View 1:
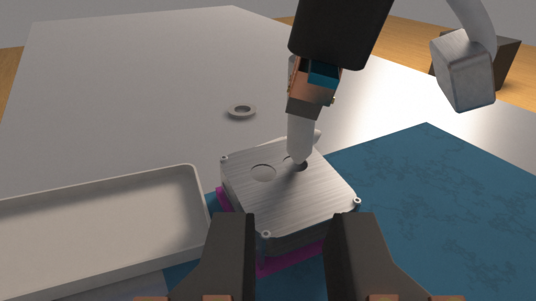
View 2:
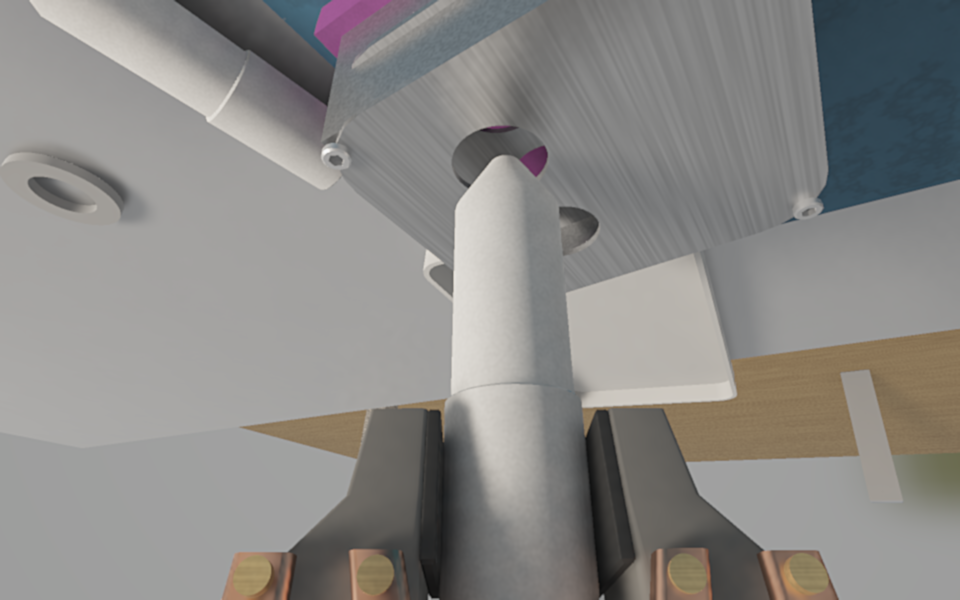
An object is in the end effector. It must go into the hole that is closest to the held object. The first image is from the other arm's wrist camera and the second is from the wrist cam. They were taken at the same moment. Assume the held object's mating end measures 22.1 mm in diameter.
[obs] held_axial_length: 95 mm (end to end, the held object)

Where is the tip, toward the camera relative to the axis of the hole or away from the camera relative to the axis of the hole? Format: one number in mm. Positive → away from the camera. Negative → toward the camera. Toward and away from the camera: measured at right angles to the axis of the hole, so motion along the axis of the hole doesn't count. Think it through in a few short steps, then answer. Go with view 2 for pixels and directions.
View 2: tip at (505, 166), hole at (500, 163)
View 1: tip at (298, 161), hole at (295, 163)
Let g be the gap along the axis, d the offset away from view 2's camera, and s the offset to the right in view 2
s ≈ 1.2 mm
In view 2 it looks 0.7 mm out along the axis: 0.71 g + 0.7 d = 0.7
In view 1 it looks 2.5 mm across the axis (right is positive): -0.99 d + 0.1 s = 2.5
Solving: g = 3.4 mm, d = -2.4 mm
Answer: -2.4
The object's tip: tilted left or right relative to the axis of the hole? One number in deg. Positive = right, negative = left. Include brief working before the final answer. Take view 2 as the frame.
Tip at (505, 166)
50 mm back along its center line: (511, 377)
If it were straight, that would be at (515, 371)
The difference has a component of 3.3 px left
At about 5.52 px/mm, that's 3.3 / 5.52 = 0.6 mm
Its back end leans asin(0.6 / 50) = 1° that way, so its tip points right
Answer: 1
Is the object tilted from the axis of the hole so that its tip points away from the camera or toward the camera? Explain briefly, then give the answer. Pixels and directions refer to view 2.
Tip at (505, 166)
50 mm back along its center line: (511, 377)
If it were straight, that would be at (515, 371)
The difference has a component of 5.9 px away from the camera
At about 2.12 px/mm, that's 5.9 / 2.12 = 2.8 mm
Its back end leans asin(2.8 / 50) = 3° that way, so its tip points toward the camera
Answer: Toward
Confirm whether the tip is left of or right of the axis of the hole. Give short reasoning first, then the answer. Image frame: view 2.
Tip at (505, 166), hole at (500, 163)
Gap along the axis ≈ 3.4 mm
Pushed straight in, it lands at (504, 155)
Its miss has a component of 5.3 px right
Scale that way ≈ 4.33 px/mm
Offset = 5.3 / 4.33 = 1.2 mm
Answer: Right
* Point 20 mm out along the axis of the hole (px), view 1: (297, 146)
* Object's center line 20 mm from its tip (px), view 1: (299, 143)
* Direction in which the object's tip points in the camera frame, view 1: [0.01, 0.78, 0.62]
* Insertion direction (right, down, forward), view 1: [-0.05, 0.77, 0.63]
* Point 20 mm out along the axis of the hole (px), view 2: (502, 231)
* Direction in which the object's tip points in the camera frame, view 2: [0.00, -0.89, 0.45]
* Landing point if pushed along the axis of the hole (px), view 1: (298, 164)
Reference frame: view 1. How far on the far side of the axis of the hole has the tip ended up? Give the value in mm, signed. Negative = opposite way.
-0.9
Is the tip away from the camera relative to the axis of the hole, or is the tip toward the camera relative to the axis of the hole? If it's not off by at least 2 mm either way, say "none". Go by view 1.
none
